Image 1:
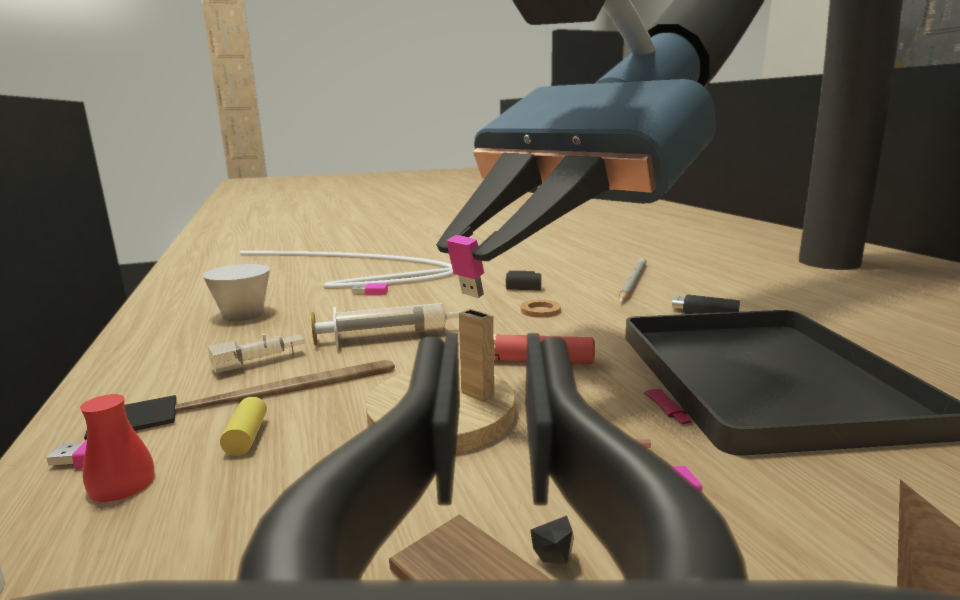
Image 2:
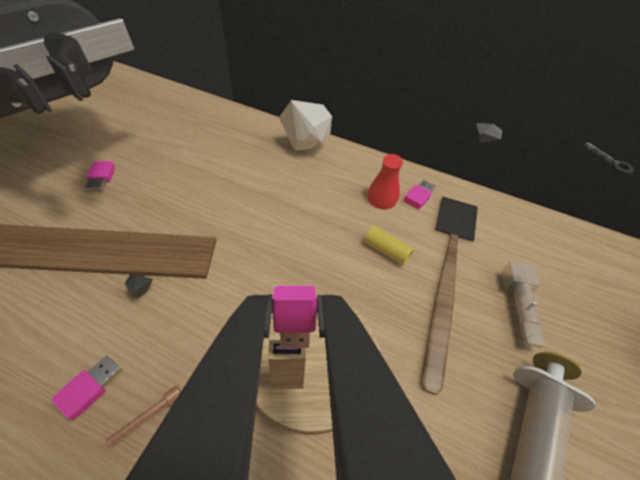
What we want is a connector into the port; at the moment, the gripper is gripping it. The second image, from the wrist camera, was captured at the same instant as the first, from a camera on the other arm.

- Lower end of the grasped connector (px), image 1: (472, 294)
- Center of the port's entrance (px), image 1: (475, 313)
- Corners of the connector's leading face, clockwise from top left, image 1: (461, 293), (467, 289), (484, 294), (478, 298)
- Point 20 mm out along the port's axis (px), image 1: (475, 276)
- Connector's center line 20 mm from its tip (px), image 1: (465, 259)
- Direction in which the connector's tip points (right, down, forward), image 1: [0.16, 0.87, 0.47]
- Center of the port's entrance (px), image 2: (287, 348)
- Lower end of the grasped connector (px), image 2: (295, 343)
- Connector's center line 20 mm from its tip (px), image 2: (294, 311)
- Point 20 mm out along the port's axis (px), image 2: (286, 329)
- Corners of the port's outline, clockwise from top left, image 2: (273, 343), (301, 342), (301, 354), (272, 354)
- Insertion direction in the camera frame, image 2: [-0.06, 0.62, 0.78]
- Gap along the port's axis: 9.5 mm
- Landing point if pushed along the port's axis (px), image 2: (294, 352)
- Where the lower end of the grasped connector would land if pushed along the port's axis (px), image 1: (473, 311)
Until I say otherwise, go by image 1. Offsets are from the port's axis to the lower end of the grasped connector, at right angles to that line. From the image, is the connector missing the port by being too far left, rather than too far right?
Yes
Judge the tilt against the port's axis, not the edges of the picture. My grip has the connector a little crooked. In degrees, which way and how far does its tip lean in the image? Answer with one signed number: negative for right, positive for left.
-9.0°
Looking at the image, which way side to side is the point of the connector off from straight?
Right
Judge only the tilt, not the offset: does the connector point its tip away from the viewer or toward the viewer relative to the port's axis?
Away
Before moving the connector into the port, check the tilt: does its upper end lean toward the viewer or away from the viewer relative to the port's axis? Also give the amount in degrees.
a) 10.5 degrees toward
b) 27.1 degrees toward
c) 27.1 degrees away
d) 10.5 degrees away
a
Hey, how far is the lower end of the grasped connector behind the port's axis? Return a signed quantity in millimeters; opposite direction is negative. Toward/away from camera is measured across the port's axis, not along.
3.5
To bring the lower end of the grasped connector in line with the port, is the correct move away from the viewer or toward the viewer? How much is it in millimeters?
3.5 mm toward
